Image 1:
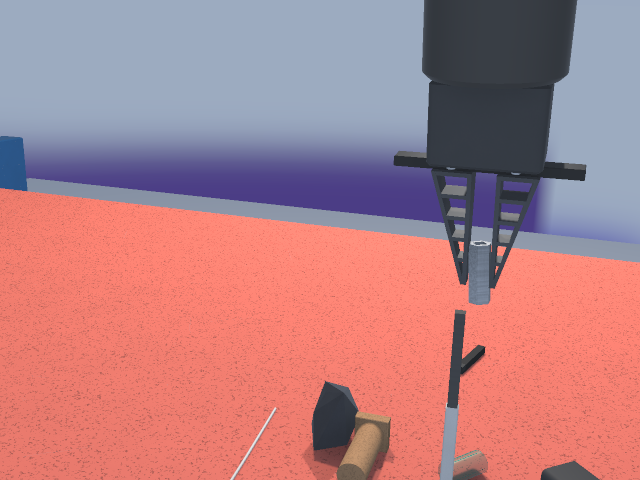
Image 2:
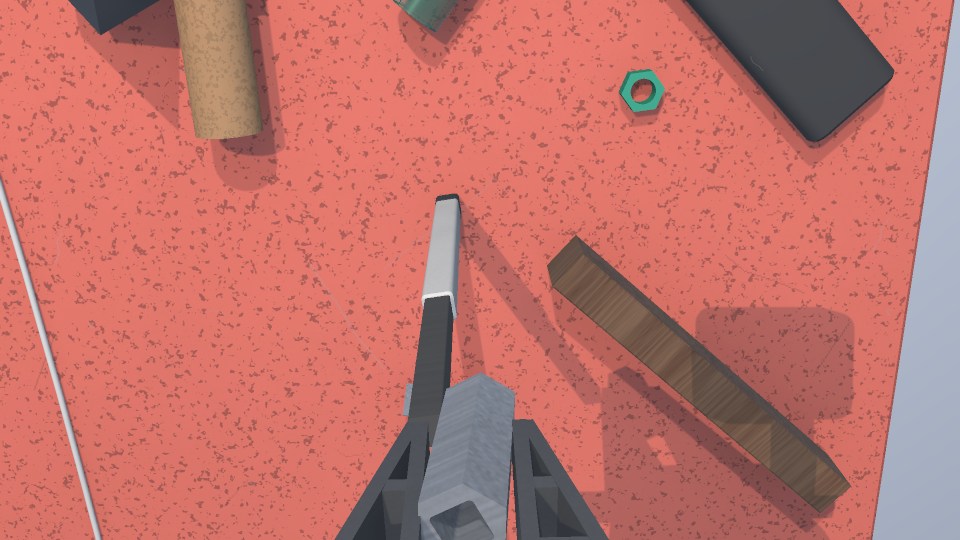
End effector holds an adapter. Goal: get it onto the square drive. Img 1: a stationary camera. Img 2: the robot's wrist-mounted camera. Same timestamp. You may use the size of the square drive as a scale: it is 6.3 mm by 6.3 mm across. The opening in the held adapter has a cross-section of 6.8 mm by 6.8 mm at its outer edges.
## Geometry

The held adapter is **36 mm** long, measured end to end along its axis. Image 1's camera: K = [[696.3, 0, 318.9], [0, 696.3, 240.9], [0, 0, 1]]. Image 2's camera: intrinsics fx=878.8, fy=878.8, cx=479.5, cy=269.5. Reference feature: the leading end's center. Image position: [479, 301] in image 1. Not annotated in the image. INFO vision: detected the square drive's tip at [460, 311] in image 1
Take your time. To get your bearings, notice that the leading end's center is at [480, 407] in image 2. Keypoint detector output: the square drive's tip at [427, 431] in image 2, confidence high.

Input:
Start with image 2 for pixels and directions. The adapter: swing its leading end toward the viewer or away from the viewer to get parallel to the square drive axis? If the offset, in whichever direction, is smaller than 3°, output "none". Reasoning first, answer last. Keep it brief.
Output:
Leading end at [480, 407]
30 mm back along its center line: [465, 503]
If it were straight, that would be at [482, 507]
The difference has a component of 2.6 px toward the viewer
At about 6.11 px/mm, that's 2.6 / 6.11 = 0.4 mm
Its back end leans asin(0.4 / 30) = 1° that way, so its leading end points away from the viewer
Answer: none
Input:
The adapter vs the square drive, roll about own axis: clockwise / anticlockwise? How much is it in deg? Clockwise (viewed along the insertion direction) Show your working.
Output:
Across its leading end, its midline runs from [448, 422] to [513, 392]
Matched to the square drive, that would run from [444, 411] to [517, 403]
So it's rolled about 20° anticlockwise
Answer: 20° anticlockwise
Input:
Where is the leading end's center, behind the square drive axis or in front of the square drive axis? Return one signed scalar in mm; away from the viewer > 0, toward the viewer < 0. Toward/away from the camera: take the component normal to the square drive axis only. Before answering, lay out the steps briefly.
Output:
Image 2: leading end at [480, 407], square drive at [427, 431]
Image 1: leading end at [479, 301], square drive at [460, 311]
Let g be the gap along the axis, d the offset away from image 2's camera, and s the offset to the right in image 2
s ≈ 9.2 mm
In image 2 it looks -4.9 mm out along the axis: 0.49 g + 0.87 d - 0.05 s = -4.9
In image 1 it looks 7.1 mm out along the axis: 0.93 g - 0.35 d - 0.07 s = 7.1
Solving: g = 5.3 mm, d = -8.1 mm
Answer: -8.1
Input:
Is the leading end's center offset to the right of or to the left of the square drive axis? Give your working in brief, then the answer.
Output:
Leading end at [480, 407], square drive at [427, 431]
Gap along the axis ≈ 5.3 mm
Pushed straight on, it lands at [480, 393]
Its miss has a component of 51.1 px to the right
Scale that way ≈ 5.54 px/mm
Offset = 51.1 / 5.54 = 9.2 mm
Answer: Right
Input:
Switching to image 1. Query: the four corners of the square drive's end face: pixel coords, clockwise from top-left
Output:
[455, 309], [465, 310], [465, 314], [454, 313]
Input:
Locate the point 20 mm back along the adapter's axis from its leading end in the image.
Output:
[479, 269]
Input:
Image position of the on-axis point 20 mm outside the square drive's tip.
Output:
[463, 279]
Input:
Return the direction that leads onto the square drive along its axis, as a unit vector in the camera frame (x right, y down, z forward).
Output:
[-0.02, 0.96, 0.27]
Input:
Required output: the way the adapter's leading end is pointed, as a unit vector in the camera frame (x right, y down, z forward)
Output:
[0.04, 0.97, 0.23]
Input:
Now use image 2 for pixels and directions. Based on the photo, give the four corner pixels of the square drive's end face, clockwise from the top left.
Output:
[407, 418], [441, 413], [447, 444], [413, 449]
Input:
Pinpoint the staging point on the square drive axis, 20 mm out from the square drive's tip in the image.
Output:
[421, 493]
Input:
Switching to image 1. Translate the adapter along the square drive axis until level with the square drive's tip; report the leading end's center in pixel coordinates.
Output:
[478, 310]
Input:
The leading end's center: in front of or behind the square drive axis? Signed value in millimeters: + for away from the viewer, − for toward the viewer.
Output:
6.3
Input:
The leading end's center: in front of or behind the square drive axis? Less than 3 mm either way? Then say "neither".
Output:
Behind
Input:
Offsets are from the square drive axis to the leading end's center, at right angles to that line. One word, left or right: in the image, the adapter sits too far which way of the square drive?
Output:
right
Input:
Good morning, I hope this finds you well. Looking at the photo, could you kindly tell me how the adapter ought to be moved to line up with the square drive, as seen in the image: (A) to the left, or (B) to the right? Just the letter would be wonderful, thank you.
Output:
A
